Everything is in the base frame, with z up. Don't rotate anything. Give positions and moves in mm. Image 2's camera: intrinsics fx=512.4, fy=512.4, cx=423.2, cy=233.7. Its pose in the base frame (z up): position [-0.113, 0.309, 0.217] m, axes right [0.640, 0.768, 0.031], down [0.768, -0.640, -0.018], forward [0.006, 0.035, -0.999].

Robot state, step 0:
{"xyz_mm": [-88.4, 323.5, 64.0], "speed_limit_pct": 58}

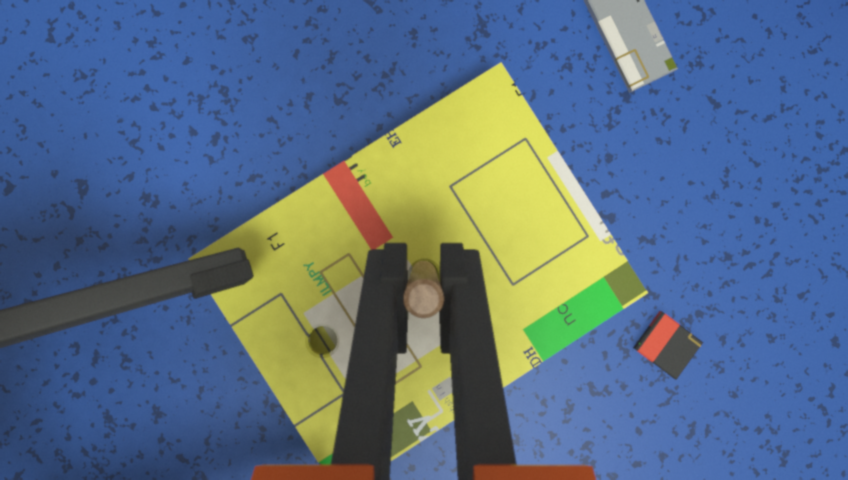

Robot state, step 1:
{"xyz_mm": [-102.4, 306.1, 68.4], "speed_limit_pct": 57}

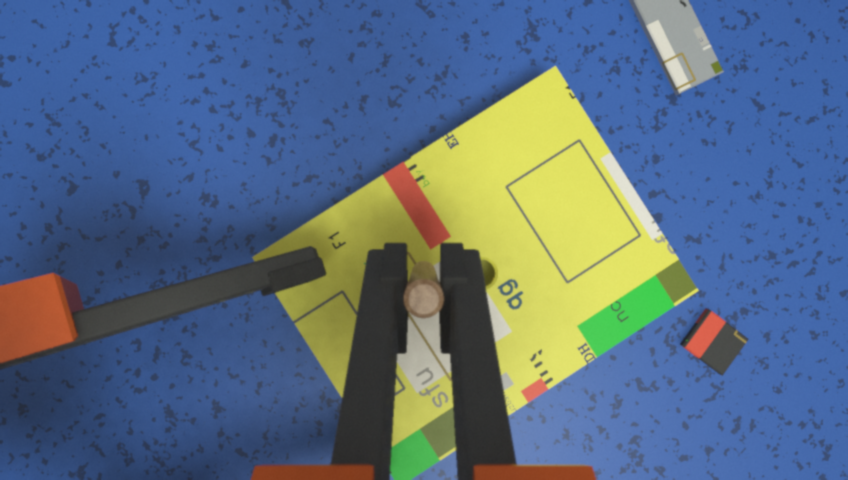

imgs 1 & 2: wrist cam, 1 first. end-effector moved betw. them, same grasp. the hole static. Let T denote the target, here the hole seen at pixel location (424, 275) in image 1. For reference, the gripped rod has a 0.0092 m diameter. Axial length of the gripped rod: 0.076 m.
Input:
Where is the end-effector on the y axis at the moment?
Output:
306.1 mm
